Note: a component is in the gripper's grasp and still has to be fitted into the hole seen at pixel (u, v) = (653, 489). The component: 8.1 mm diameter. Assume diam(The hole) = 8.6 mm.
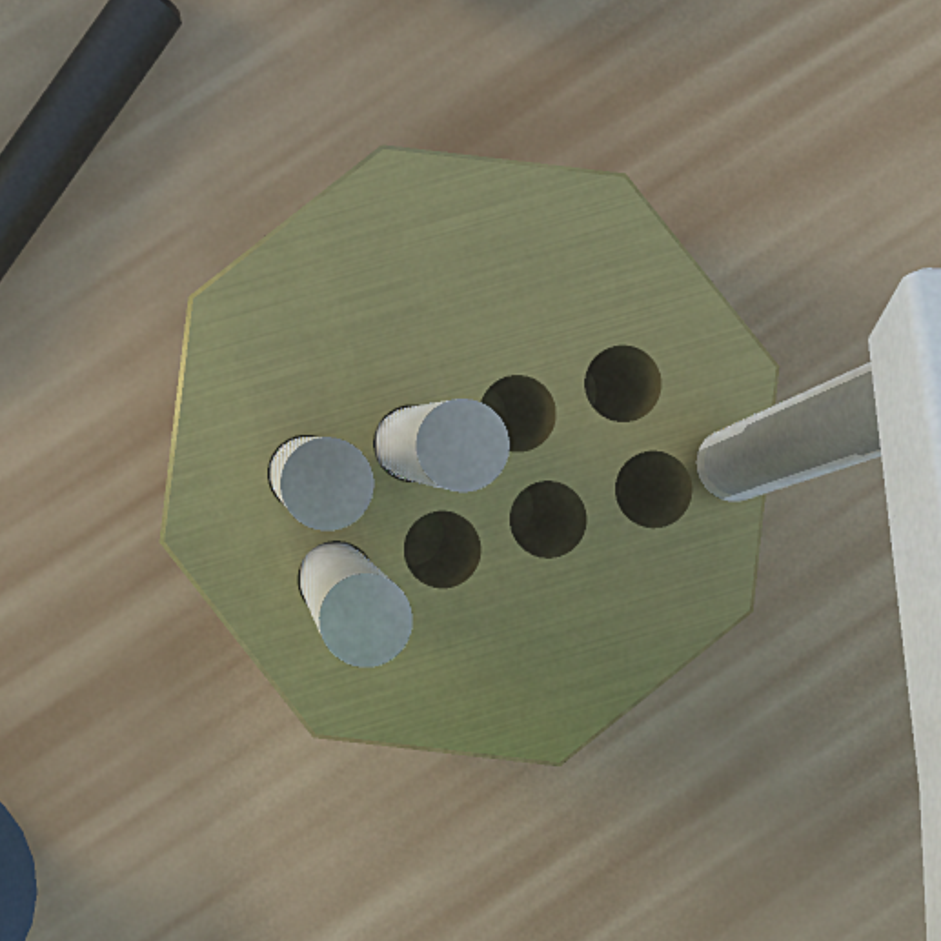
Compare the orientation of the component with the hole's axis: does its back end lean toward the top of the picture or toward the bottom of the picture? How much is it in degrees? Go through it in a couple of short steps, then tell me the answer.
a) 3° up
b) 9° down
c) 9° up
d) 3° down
Tip at [729, 466]
30 mm back along its center line: [846, 421]
If it were straight, that would be at [824, 471]
The difference has a component of 52.5 px toward the top of the picture
At about 10.83 px/mm, that's 52.5 / 10.83 = 4.8 mm
Its back end leans asin(4.8 / 30) = 9° that way, so its tip points toward the bottom of the picture
Answer: c

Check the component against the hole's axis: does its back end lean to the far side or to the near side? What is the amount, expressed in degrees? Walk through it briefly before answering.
Tip at [729, 466]
30 mm back along its center line: [846, 421]
If it were straight, that would be at [824, 471]
The difference has a component of 18.9 px to the far side
At about 10.82 px/mm, that's 18.9 / 10.82 = 1.7 mm
Its back end leans asin(1.7 / 30) = 3° that way, so its tip points to the near side
Answer: far side, 3°

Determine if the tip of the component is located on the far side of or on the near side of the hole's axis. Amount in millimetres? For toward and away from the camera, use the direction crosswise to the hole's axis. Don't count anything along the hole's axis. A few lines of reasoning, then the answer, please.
Tip at [729, 466], hole at [653, 489]
Gap along the axis ≈ 1.7 mm
Pushed straight in, it lands at [724, 465]
Its miss has a component of 69.2 px to the far side
Scale that way ≈ 9.01 px/mm
Offset = 69.2 / 9.01 = 7.7 mm
Answer: far side, 7.7 mm

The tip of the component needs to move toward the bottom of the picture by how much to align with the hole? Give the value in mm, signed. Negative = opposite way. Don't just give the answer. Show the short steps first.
Tip at [729, 466], hole at [653, 489]
Gap along the axis ≈ 1.7 mm
Pushed straight in, it lands at [724, 465]
Its miss has a component of 29.7 px toward the top of the picture
Scale that way ≈ 9.03 px/mm
Offset = 29.7 / 9.03 = 3.3 mm
Answer: 3.3

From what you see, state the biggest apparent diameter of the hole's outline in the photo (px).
78 px

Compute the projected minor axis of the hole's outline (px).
77 px

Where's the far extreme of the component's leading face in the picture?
[761, 469]

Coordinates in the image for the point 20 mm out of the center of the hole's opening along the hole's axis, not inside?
[703, 495]
